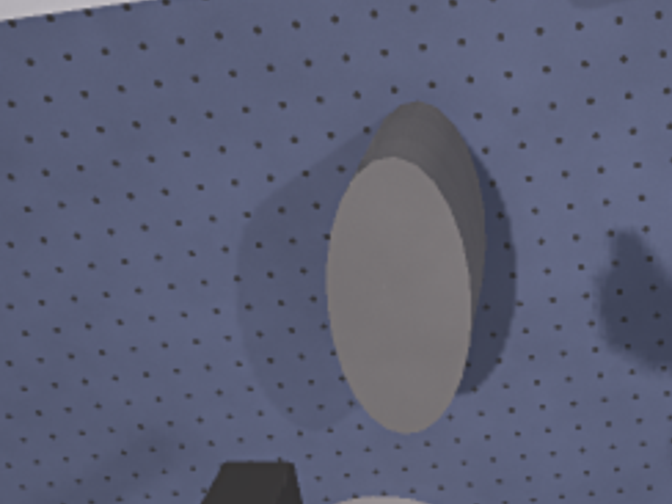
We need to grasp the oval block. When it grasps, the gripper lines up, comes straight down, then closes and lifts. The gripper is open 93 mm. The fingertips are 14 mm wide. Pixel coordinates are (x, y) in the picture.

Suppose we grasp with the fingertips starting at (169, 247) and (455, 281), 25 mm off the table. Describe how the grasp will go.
A finger hits the oval block on the way in.
